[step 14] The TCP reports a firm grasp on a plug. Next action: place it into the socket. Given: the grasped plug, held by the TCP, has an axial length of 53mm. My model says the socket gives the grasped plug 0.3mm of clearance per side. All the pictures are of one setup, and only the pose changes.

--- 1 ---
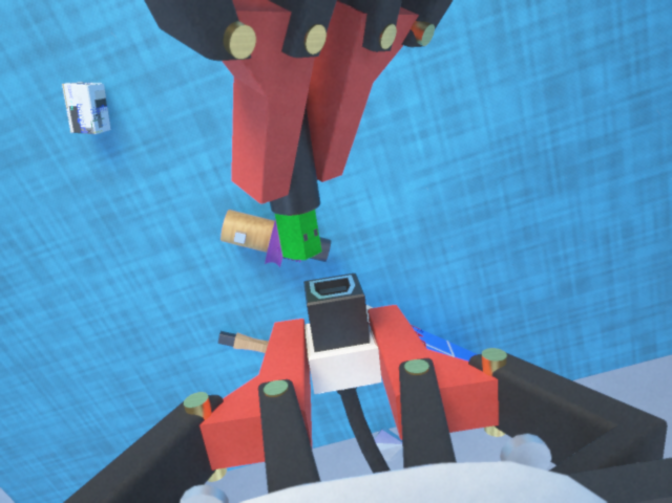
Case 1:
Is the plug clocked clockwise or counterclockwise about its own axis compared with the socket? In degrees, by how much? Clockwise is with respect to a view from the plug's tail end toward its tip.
counterclockwise, 41 degrees
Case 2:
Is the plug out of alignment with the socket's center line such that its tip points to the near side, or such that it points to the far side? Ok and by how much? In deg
near side, 1 degree
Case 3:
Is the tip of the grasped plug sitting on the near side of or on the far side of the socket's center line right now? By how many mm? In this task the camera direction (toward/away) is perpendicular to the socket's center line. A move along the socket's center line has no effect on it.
far side, 10 mm
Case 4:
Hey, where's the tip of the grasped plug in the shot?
(304, 254)

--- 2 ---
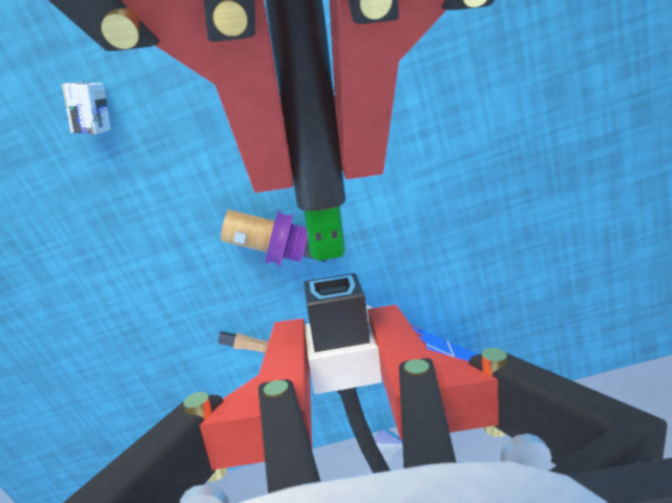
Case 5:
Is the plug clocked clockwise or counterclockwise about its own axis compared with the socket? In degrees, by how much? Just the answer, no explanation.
0 degrees
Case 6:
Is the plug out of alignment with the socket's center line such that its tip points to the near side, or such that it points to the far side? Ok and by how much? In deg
0 degrees
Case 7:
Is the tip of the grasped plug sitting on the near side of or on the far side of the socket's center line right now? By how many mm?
0 mm
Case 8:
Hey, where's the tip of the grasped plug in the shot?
(328, 253)

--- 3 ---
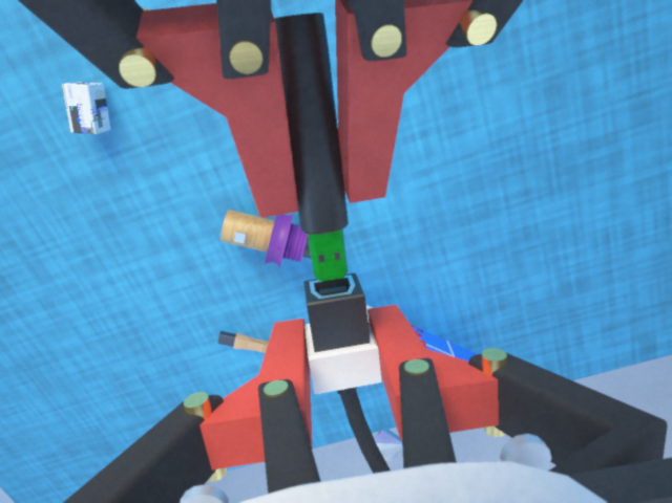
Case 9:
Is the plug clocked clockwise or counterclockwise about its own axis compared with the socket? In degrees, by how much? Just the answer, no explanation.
0 degrees
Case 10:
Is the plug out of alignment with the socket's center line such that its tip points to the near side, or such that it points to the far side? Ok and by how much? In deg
0 degrees
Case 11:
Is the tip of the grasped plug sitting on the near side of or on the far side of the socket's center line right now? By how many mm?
0 mm
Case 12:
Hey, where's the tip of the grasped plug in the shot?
(330, 273)

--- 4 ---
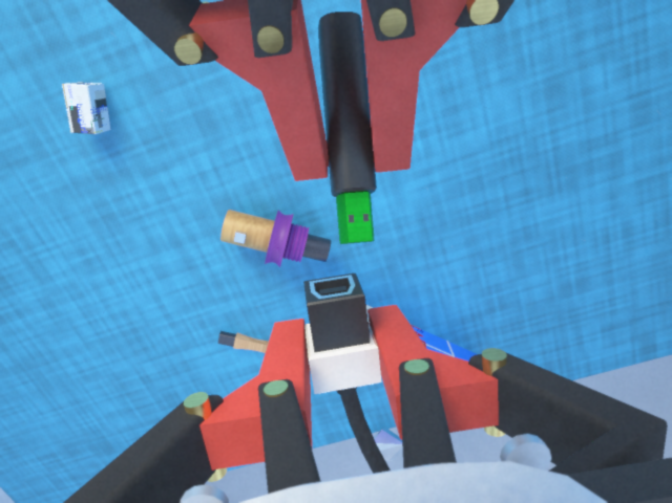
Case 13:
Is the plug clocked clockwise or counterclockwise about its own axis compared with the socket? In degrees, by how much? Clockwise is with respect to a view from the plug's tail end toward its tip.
counterclockwise, 2 degrees
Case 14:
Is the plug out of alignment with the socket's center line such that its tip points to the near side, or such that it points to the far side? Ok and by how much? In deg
near side, 22 degrees
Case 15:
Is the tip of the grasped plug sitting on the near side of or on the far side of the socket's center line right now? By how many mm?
far side, 6 mm
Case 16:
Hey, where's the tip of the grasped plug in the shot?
(357, 242)

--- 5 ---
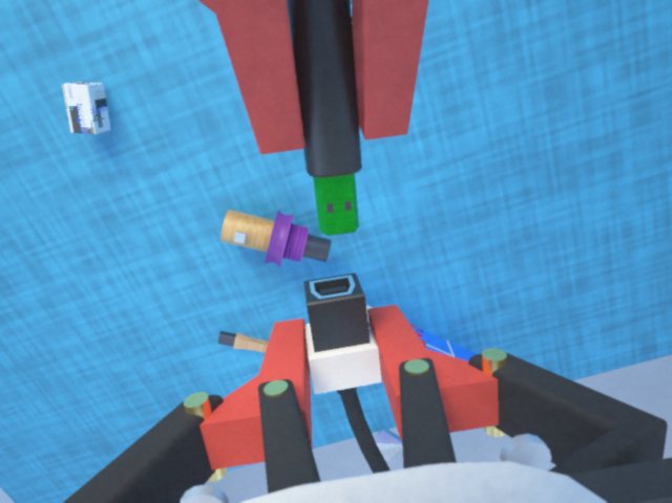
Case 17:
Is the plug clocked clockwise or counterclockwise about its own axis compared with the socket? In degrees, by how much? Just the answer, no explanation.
0 degrees
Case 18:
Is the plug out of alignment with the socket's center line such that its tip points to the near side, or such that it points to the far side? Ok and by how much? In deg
0 degrees
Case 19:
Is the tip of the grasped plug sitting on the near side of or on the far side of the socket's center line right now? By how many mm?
near side, 8 mm
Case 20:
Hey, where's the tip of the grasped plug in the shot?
(339, 229)

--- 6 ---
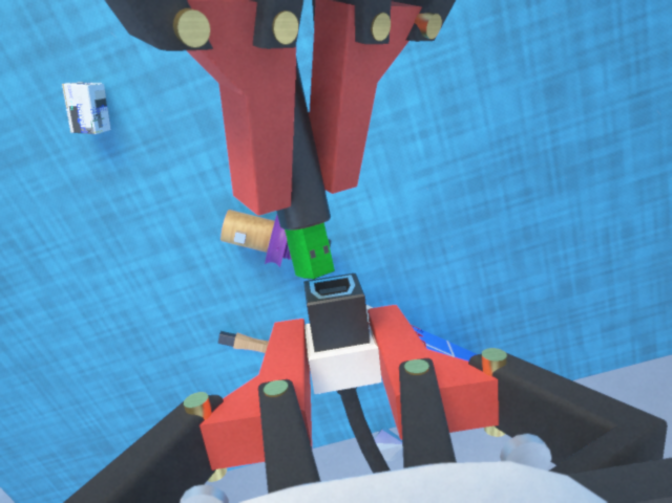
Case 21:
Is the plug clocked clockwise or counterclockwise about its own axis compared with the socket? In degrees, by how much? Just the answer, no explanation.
counterclockwise, 25 degrees
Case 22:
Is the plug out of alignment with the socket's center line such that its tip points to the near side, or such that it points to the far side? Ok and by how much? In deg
near side, 9 degrees
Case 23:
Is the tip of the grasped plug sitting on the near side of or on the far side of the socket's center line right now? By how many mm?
far side, 1 mm
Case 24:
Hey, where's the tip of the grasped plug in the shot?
(317, 273)
